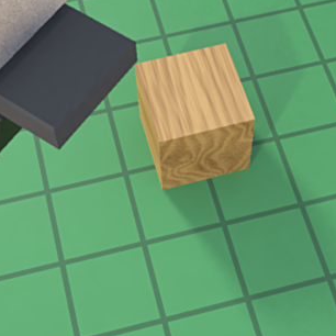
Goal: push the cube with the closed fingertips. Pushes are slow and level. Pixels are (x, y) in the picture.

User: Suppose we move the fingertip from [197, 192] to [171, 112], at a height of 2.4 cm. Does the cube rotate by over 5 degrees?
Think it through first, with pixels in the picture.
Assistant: In the picture, it goes mostly up.
The center of mass is at [193, 117]. Projected to the push's height, it's at [193, 109].
The push's line passes left of the center of mass.
Pushing up, left of the center of mass, turns it clockwise.
Answer: Yes.
